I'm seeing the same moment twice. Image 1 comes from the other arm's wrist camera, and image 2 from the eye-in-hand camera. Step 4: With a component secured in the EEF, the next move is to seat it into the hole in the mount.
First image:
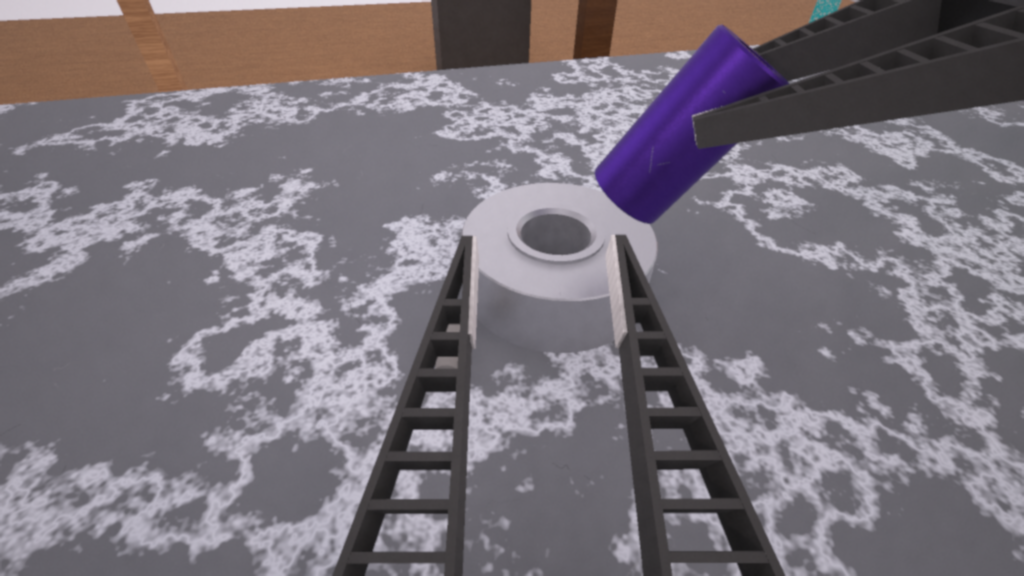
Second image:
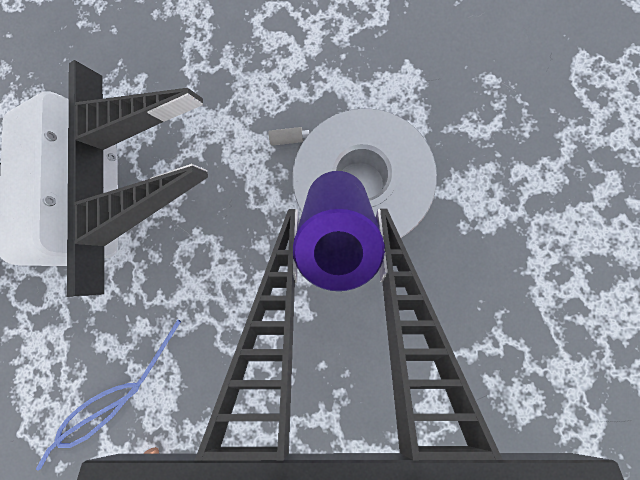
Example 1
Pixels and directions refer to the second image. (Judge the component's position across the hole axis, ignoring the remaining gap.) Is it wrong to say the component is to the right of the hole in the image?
Yes
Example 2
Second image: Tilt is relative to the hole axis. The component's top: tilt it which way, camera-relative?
Away from the camera.
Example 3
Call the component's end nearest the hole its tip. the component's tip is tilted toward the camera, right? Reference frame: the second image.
no
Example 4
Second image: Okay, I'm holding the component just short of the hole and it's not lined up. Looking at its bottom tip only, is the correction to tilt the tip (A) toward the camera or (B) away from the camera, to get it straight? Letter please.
A
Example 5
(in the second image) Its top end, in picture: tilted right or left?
right
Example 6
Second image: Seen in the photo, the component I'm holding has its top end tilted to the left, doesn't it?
No
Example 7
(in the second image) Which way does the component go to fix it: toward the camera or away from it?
Away from the camera, 25 mm.
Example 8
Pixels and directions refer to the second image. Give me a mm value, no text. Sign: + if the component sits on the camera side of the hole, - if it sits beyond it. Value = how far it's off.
25
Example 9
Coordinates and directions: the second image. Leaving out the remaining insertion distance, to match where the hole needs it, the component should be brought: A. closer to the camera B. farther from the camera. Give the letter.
B
